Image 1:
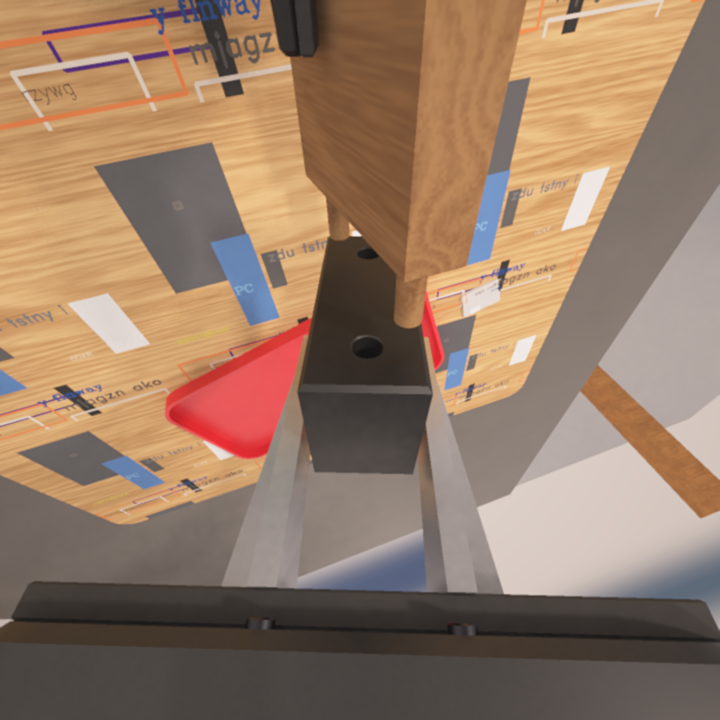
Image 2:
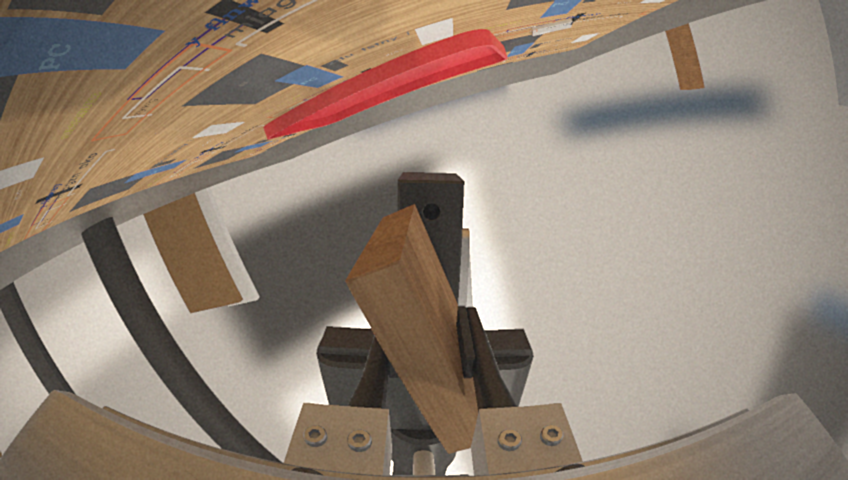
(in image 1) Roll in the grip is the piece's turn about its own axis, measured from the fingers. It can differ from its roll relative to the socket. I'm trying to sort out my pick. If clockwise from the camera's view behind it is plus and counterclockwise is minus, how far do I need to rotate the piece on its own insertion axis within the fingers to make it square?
24°
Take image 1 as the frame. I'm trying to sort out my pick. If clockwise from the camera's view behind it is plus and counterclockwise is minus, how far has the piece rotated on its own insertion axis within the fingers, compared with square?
-24°
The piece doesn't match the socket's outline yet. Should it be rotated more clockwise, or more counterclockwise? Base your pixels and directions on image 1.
It should be rotated more clockwise.
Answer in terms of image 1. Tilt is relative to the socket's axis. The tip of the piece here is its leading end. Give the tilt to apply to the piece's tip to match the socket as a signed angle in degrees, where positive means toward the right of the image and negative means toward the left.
-2°
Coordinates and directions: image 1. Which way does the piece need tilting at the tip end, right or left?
Left
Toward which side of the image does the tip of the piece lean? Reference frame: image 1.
Right
